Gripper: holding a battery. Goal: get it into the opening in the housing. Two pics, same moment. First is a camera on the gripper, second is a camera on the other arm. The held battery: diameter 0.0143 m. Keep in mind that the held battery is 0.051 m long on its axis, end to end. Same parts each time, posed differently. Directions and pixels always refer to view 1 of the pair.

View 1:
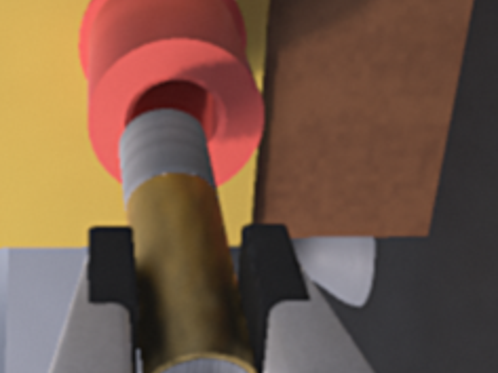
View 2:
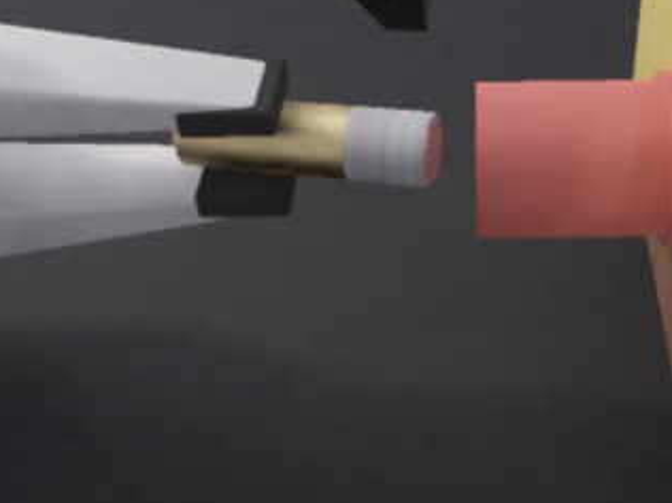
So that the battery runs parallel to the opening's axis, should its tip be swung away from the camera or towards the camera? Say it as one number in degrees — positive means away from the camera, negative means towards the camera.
+11
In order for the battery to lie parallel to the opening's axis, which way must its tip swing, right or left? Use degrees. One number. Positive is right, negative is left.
0
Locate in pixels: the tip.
(162, 144)
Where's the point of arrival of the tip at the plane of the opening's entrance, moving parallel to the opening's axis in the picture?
(159, 122)

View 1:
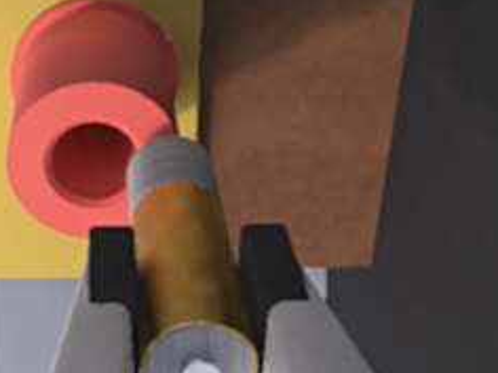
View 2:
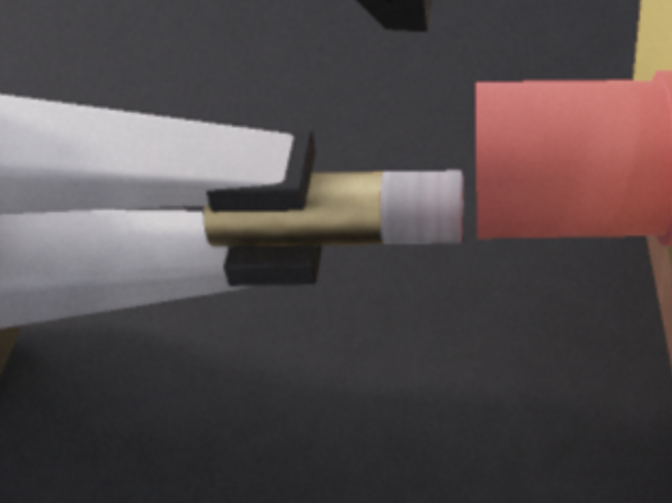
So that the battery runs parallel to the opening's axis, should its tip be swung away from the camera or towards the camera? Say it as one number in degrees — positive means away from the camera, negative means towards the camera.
0
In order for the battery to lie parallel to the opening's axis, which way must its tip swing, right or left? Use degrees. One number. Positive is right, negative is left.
0
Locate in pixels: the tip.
(170, 172)
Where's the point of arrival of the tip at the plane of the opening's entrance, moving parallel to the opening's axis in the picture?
(169, 164)
